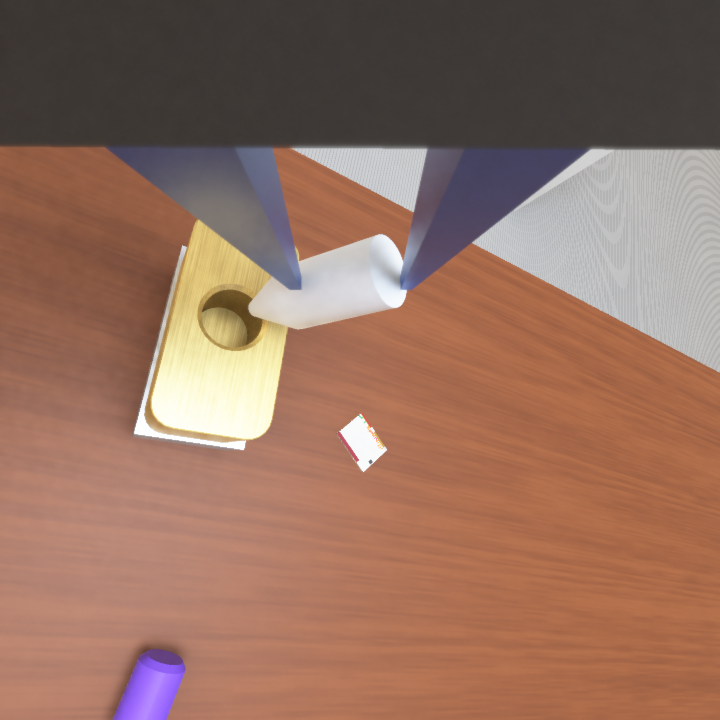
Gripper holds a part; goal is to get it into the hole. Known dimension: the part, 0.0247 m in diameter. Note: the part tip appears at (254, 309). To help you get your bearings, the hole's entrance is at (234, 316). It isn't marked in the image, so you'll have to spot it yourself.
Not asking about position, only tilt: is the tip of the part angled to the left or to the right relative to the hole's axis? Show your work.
Tip at (254, 309)
50 mm back along its center line: (353, 281)
If it were straight, that would be at (295, 264)
The difference has a component of 66.0 px to the right
At about 2.81 px/mm, that's 66.0 / 2.81 = 23.5 mm
Its upper end leans asin(23.5 / 50) = 28° that way, so its tip points to the left
Answer: Left

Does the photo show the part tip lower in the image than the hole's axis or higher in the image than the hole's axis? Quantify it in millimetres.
Higher, 1.7 mm
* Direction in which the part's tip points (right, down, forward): [-0.83, 0.13, 0.55]
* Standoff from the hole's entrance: 9.3 mm
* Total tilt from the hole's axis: 28°
